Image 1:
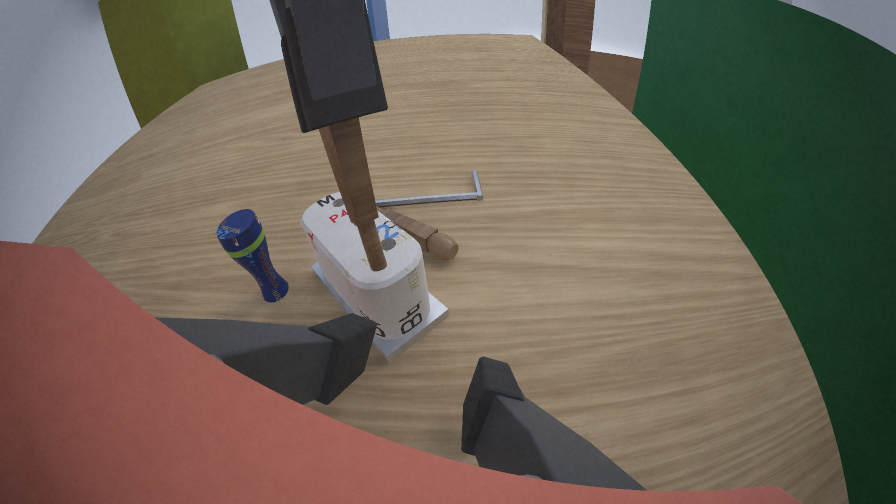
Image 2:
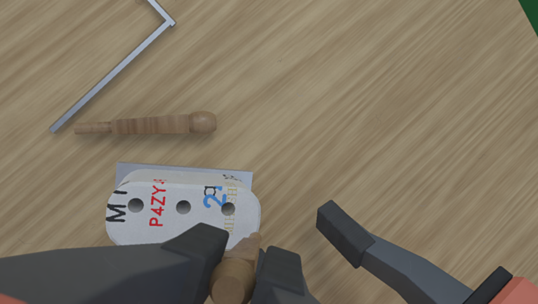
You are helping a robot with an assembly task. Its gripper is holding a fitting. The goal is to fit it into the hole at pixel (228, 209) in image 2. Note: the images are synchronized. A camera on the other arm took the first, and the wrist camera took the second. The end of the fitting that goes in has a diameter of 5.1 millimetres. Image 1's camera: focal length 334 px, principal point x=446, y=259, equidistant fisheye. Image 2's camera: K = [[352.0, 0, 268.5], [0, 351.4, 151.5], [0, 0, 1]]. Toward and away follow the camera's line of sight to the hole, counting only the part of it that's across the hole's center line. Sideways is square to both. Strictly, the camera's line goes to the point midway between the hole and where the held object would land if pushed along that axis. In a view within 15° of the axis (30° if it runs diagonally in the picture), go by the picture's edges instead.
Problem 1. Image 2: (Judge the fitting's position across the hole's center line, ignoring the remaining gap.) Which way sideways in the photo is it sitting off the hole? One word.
right

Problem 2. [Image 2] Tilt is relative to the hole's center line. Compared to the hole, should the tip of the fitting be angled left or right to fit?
Left.

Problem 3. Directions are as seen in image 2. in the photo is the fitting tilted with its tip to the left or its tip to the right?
right

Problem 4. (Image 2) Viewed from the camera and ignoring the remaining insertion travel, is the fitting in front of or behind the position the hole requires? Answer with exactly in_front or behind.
behind

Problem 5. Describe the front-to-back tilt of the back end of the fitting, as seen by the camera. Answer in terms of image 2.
Leaning toward the camera

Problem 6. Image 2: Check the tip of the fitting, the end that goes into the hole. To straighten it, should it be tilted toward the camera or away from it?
Toward the camera
